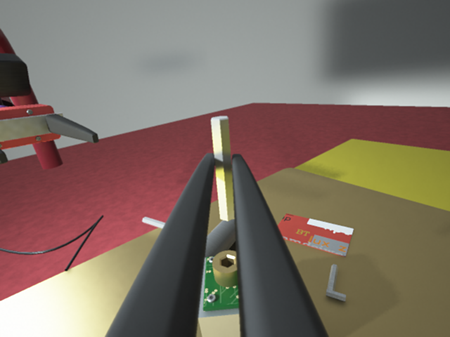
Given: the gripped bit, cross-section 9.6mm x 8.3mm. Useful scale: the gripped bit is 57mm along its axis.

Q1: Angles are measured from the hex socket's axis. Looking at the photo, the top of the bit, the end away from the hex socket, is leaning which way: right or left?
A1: right

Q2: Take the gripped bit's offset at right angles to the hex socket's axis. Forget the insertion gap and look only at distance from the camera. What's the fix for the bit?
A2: Move it away from the camera.

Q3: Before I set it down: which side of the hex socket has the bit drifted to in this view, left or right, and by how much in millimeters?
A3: Right, 3.8 millimeters

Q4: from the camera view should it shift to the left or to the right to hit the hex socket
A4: to the left
